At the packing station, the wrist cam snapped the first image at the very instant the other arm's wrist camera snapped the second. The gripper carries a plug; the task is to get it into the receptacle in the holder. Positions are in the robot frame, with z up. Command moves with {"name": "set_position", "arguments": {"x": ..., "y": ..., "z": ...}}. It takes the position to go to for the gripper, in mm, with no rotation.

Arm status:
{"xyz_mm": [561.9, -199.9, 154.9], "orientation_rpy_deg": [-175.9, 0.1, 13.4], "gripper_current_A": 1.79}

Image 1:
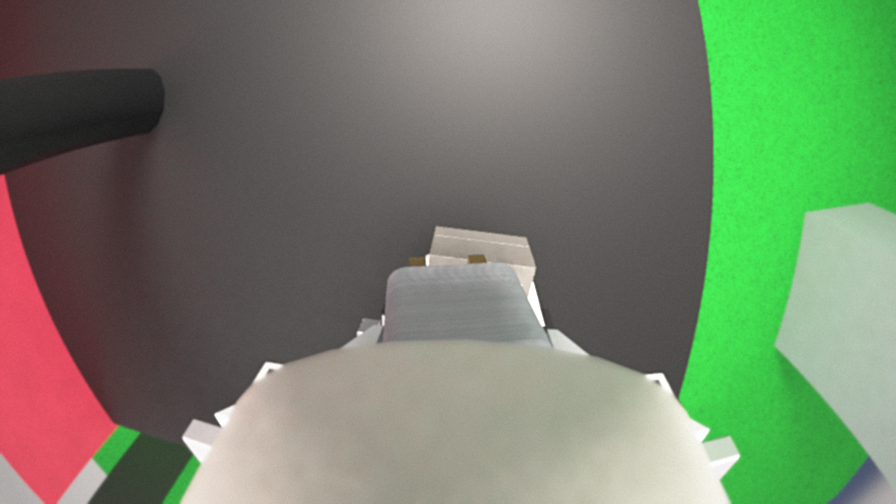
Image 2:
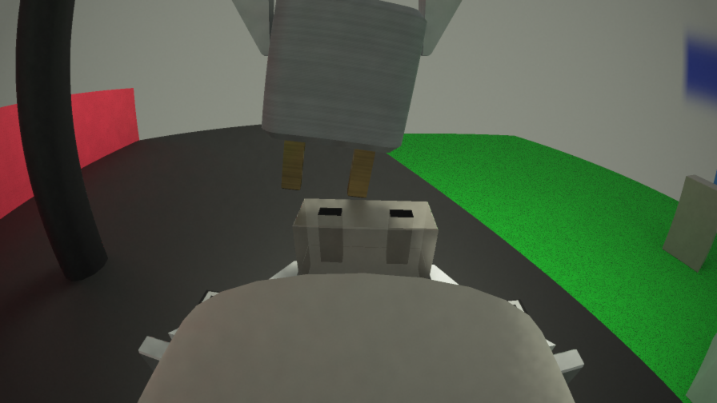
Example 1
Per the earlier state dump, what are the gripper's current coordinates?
[561.9, -199.9, 154.9]
